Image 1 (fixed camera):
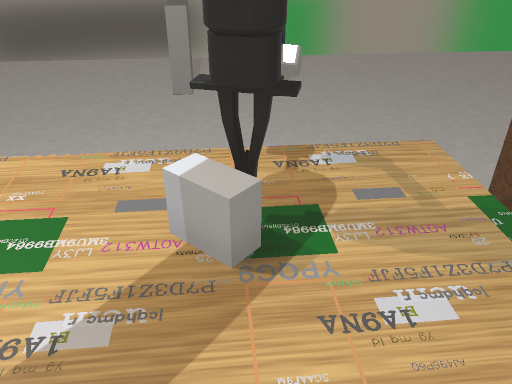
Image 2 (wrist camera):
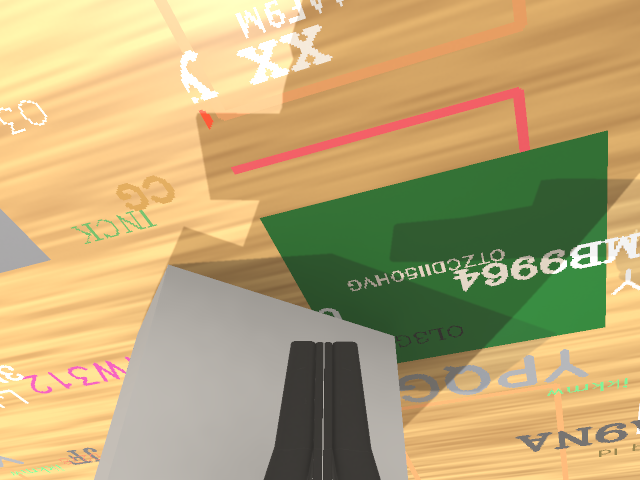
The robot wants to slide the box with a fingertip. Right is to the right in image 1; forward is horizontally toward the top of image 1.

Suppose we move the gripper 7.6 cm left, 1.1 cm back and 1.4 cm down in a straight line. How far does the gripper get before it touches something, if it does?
About 2.1 cm
